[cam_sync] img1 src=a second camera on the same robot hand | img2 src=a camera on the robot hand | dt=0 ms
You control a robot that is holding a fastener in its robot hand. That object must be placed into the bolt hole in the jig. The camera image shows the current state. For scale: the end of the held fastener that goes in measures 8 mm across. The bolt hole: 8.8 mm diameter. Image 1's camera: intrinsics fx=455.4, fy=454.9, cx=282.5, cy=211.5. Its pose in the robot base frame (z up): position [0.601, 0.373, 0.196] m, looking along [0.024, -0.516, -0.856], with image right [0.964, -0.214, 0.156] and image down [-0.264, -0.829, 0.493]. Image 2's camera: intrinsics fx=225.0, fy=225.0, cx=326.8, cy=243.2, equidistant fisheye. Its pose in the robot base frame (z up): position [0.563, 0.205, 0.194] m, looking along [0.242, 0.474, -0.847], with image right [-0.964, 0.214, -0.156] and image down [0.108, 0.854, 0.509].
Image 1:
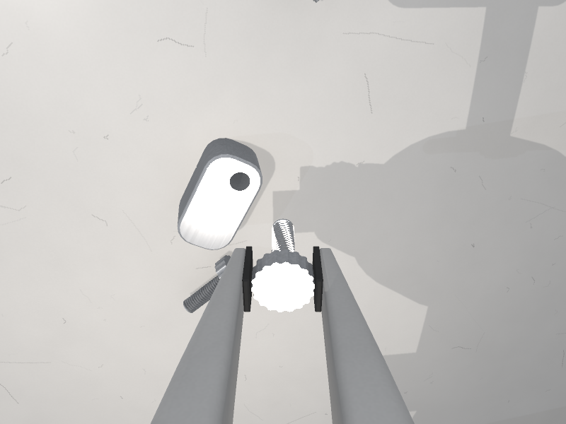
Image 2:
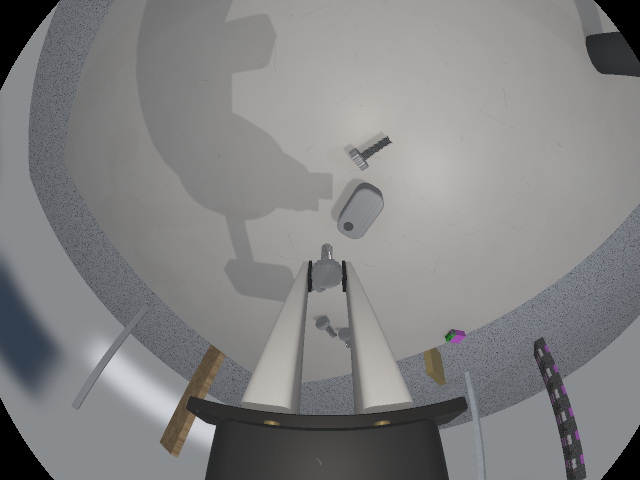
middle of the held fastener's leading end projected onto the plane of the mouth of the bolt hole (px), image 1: (269, 181)
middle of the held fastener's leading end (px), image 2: (326, 247)
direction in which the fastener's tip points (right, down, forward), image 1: [0.00, -0.51, 0.86]
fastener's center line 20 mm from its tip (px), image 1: (283, 261)
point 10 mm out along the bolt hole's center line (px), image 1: (241, 192)
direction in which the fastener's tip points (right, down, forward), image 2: [0.00, -0.51, 0.86]
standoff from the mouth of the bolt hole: 38.2 mm
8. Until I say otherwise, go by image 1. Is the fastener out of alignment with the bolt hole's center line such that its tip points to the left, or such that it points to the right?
right
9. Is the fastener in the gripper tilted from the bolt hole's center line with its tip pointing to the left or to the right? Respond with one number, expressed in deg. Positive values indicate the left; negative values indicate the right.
-9
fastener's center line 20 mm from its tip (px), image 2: (326, 264)
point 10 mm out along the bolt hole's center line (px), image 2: (347, 231)
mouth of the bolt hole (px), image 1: (239, 181)
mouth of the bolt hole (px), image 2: (348, 226)
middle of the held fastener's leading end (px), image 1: (283, 227)
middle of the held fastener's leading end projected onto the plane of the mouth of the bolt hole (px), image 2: (333, 224)
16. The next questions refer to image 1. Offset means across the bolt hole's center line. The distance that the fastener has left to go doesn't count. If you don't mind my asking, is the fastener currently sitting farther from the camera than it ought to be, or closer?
farther
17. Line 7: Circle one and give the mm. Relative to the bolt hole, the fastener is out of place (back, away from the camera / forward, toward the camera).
Back, away from the camera, 3.0 mm
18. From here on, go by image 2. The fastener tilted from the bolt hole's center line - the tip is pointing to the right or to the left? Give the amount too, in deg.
9° left
